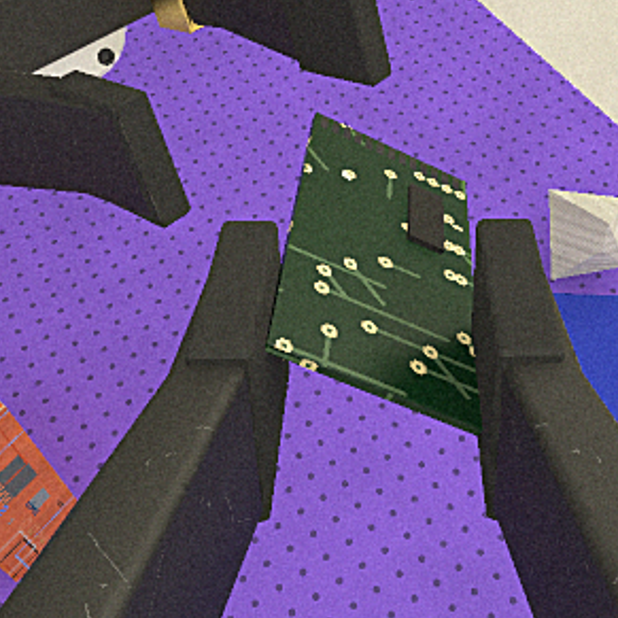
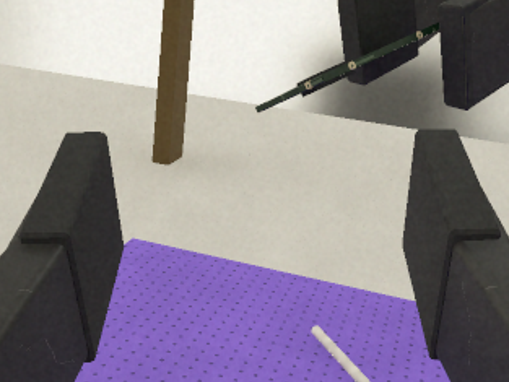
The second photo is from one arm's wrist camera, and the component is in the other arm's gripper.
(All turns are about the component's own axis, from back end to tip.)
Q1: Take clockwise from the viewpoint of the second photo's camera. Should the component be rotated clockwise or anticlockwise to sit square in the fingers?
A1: Clockwise
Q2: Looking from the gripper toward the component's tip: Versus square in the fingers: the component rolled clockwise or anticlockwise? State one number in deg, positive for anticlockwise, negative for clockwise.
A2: -28
